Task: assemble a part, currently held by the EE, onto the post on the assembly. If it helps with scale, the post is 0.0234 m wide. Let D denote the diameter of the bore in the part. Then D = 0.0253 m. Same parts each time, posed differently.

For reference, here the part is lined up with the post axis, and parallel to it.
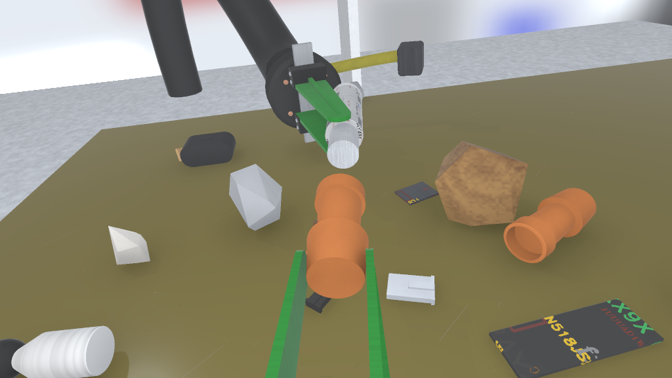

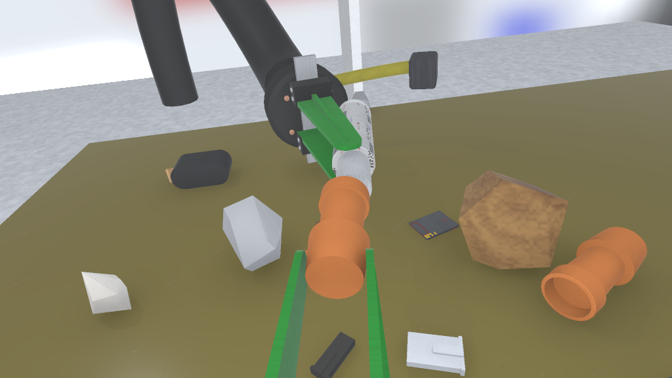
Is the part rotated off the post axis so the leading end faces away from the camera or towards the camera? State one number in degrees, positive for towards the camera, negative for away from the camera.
-2
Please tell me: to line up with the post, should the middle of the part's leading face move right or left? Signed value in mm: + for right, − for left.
5
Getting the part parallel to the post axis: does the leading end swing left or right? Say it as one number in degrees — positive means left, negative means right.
3
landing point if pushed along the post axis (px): (345, 190)
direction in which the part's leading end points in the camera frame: [0.09, -0.52, 0.85]
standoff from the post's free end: 8 mm

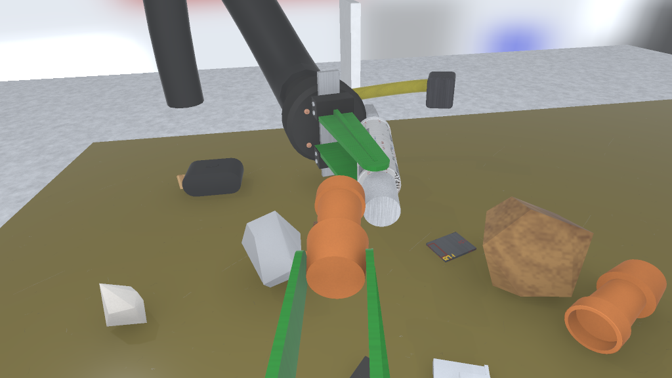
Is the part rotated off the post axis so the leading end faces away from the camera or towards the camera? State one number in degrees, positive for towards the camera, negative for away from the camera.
0
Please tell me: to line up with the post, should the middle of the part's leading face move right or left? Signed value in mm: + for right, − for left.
25
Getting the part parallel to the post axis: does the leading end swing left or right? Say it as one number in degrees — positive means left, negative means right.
0
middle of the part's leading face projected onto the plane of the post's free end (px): (340, 196)
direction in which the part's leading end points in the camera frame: [0.04, -0.53, 0.85]
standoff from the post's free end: 0 mm
